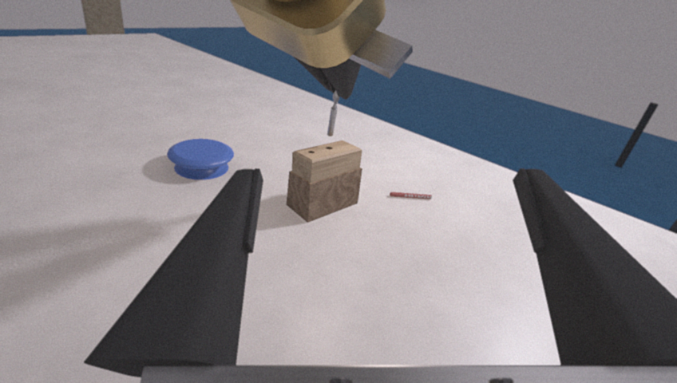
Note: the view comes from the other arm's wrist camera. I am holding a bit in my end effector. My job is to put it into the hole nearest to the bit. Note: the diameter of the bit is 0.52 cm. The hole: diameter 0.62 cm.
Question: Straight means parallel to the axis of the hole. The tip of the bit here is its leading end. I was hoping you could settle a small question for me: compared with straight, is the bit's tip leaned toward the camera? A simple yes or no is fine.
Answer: No
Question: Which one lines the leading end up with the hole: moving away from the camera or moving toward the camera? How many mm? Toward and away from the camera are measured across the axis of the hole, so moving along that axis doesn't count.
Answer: Unclear from this view: somewhere between 8.0 mm toward and 2.0 mm away. A closer look or another angle would help.
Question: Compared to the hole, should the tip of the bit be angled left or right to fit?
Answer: Right.
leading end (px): (330, 135)
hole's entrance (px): (328, 147)
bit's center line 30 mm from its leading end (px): (335, 103)
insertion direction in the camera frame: [-0.09, 0.89, 0.44]
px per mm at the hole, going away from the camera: 0.4
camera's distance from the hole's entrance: 31.6 cm
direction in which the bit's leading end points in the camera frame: [-0.16, 0.75, 0.65]
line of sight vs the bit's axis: 57.0°
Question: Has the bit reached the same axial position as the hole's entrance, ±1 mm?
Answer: no
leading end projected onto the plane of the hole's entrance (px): (329, 145)
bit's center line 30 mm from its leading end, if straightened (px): (332, 99)
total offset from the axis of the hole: 5.0 mm
